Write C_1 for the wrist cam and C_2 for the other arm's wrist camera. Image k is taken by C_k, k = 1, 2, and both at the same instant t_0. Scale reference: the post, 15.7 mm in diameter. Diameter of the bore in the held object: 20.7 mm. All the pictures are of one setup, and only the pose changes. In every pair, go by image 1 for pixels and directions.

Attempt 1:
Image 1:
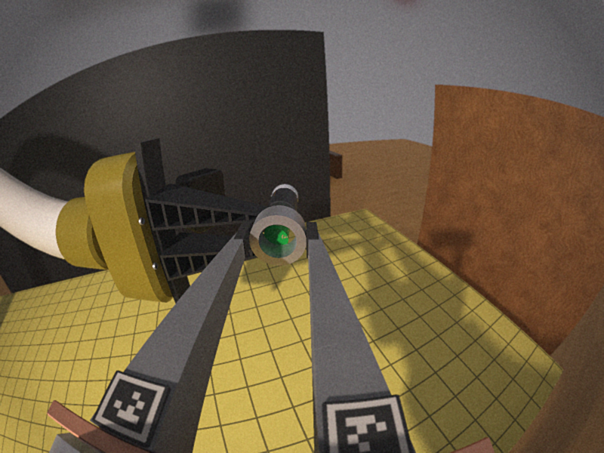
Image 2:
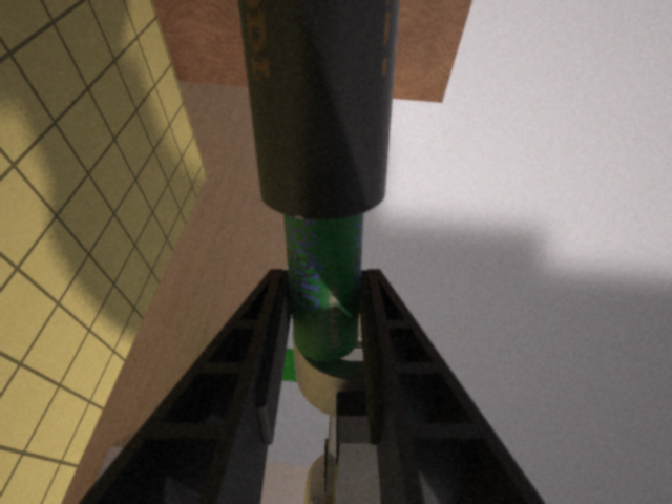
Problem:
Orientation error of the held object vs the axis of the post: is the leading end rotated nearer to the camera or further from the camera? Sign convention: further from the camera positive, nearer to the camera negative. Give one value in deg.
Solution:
0
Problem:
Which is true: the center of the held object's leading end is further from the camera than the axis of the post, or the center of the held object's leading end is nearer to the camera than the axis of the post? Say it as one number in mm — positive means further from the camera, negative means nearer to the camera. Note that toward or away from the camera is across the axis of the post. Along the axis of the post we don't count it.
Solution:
-7.5
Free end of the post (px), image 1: (275, 239)
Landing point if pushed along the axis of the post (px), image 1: (279, 229)
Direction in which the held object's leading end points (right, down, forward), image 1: [0.00, -0.43, 0.90]
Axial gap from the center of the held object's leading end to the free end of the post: 0.3 mm

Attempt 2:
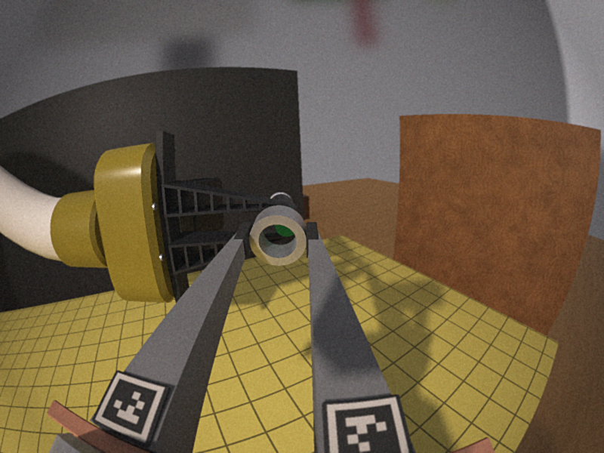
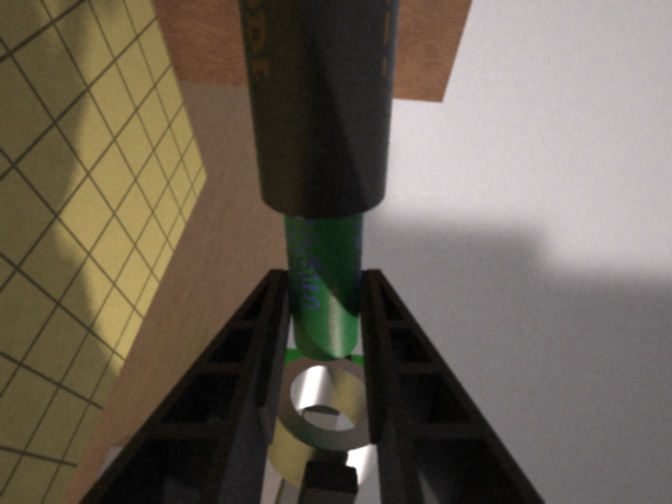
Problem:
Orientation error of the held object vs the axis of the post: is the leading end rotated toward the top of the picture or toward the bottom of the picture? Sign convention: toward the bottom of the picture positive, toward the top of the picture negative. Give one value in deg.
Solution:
-11
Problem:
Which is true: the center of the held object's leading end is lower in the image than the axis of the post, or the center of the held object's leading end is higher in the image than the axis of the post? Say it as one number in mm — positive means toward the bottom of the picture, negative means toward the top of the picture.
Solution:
-1.2
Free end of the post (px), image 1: (286, 225)
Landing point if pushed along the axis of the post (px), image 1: (278, 223)
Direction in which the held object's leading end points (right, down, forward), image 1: [0.00, -0.43, 0.90]
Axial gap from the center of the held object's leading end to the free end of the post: 15.1 mm

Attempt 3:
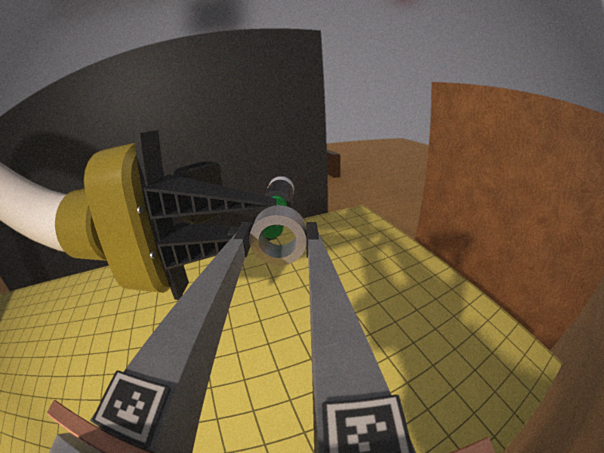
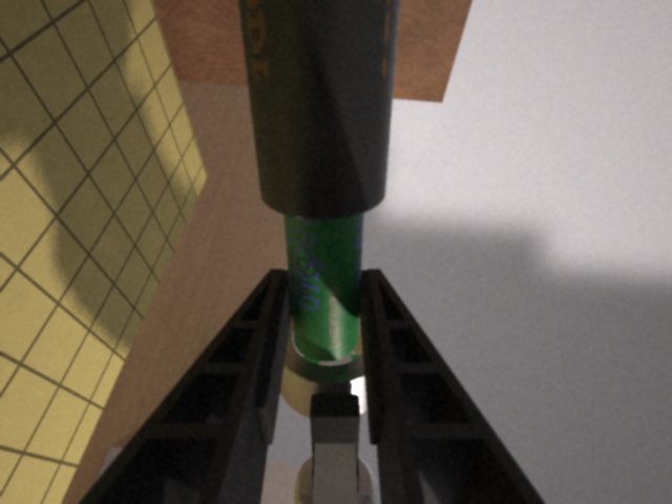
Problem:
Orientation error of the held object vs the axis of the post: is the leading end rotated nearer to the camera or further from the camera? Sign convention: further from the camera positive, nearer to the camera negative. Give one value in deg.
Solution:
0
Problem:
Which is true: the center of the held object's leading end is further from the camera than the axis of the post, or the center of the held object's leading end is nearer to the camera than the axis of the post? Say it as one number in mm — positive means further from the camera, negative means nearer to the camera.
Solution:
-2.5
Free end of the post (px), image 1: (270, 227)
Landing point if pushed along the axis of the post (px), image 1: (280, 225)
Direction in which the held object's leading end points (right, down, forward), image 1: [0.00, -0.43, 0.90]
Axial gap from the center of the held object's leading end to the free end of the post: 5.6 mm
